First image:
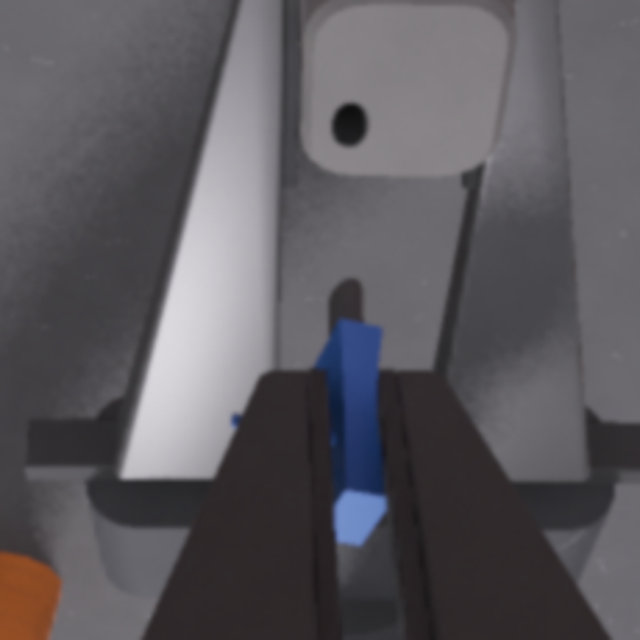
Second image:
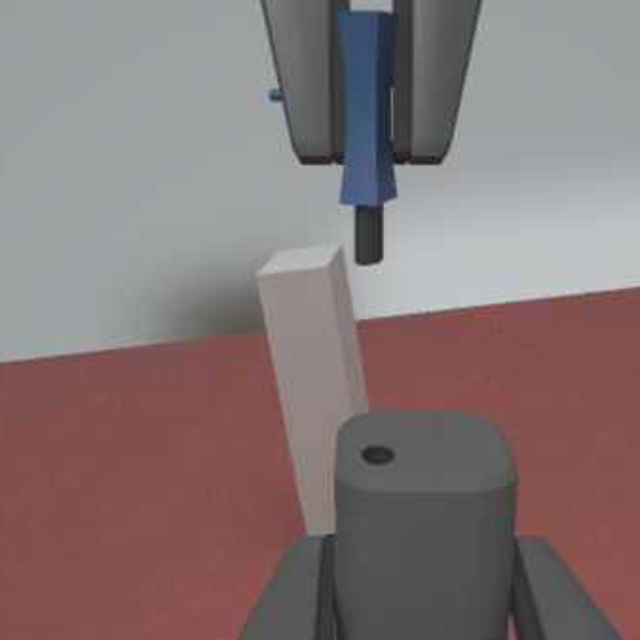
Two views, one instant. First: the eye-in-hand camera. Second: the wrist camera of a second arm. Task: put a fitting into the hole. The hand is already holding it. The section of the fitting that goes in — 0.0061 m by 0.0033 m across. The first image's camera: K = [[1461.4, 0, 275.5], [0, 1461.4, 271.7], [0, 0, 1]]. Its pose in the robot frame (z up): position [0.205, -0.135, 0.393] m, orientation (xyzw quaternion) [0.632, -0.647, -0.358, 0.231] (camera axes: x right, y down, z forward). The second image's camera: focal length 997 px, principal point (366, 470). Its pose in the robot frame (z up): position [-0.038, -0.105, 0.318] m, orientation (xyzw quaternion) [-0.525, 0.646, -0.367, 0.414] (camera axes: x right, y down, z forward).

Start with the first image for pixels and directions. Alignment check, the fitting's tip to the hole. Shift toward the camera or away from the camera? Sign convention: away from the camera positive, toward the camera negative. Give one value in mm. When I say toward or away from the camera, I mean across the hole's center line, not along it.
-1
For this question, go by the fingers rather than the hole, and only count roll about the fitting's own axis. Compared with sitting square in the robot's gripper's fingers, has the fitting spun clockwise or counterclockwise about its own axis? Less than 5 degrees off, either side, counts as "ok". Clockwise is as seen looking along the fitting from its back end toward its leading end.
Clockwise
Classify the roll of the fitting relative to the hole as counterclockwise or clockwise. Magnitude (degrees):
Clockwise, 17 degrees
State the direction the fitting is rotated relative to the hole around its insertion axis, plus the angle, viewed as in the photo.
clockwise, 17°
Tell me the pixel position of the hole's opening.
(349, 125)
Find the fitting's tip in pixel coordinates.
(345, 295)
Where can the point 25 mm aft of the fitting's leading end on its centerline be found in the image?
(352, 493)
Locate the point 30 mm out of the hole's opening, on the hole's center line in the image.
(358, 321)
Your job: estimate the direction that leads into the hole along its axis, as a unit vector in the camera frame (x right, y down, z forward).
[0.00, -0.76, 0.66]
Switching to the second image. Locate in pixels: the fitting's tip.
(368, 261)
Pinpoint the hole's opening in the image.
(378, 454)
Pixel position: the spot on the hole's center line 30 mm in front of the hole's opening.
(379, 225)
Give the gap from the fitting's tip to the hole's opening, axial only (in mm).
26 mm
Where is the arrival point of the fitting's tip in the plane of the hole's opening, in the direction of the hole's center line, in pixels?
(368, 456)
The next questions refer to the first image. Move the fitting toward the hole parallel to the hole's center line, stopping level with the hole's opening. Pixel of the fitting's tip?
(339, 129)
